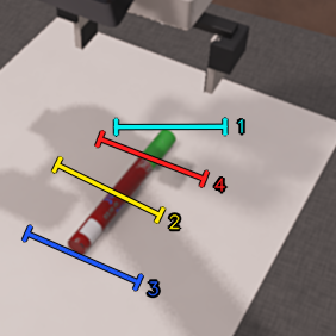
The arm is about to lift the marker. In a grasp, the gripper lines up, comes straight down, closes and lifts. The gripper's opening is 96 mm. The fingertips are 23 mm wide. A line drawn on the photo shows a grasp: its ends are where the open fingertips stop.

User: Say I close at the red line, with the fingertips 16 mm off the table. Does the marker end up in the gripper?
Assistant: No.
